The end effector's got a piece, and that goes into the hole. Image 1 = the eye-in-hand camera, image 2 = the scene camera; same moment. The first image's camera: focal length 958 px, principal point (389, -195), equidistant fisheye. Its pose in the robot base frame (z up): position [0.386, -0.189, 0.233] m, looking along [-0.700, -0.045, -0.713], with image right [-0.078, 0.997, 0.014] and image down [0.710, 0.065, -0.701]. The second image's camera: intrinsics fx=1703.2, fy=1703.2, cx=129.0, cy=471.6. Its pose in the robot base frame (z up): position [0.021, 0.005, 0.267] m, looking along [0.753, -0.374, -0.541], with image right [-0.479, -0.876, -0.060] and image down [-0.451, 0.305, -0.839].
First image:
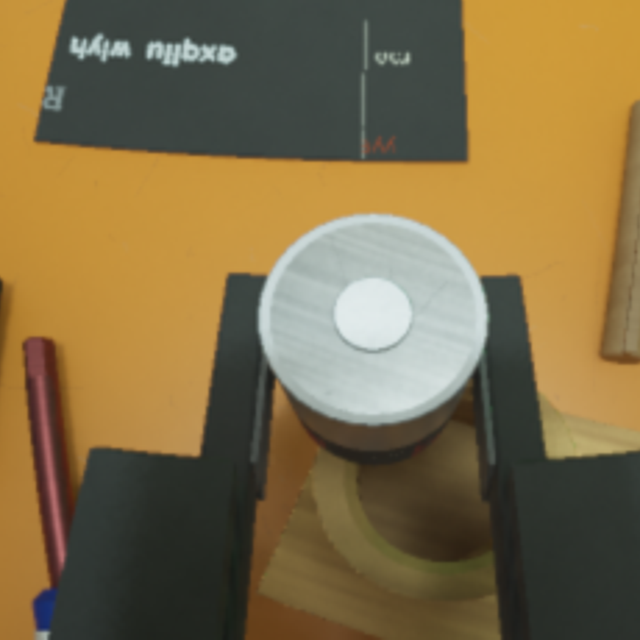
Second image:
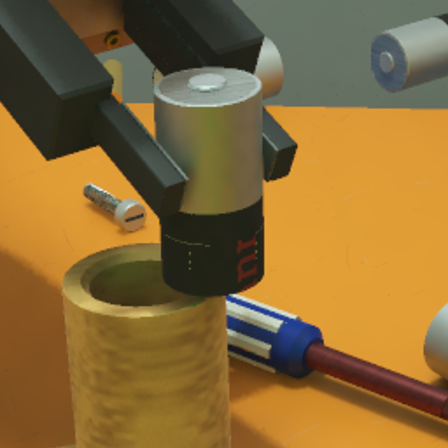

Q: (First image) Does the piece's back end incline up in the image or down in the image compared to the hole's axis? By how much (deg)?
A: 0°
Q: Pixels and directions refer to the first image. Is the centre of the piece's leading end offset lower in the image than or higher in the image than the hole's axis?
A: Higher
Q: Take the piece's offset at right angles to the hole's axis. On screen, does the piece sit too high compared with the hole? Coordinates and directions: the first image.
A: Yes
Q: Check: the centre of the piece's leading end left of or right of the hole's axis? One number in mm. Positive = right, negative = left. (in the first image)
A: -11.6
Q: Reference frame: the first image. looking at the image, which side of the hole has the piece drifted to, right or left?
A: left
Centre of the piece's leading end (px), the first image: (374, 389)
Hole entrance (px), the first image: (447, 478)
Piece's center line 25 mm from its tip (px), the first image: (373, 359)
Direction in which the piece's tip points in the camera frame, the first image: [-0.01, 0.70, 0.71]
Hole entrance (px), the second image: (143, 277)
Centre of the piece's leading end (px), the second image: (213, 274)
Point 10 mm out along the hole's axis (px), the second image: (141, 242)
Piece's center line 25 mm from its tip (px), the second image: (210, 182)
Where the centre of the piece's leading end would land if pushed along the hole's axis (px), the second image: (213, 284)
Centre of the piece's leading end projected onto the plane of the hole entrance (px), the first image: (374, 391)
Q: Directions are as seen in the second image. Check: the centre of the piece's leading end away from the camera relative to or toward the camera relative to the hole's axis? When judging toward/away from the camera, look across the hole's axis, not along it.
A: Toward
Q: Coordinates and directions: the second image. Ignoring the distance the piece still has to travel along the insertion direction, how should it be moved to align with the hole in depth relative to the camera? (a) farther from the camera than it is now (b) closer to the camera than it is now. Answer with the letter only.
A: a
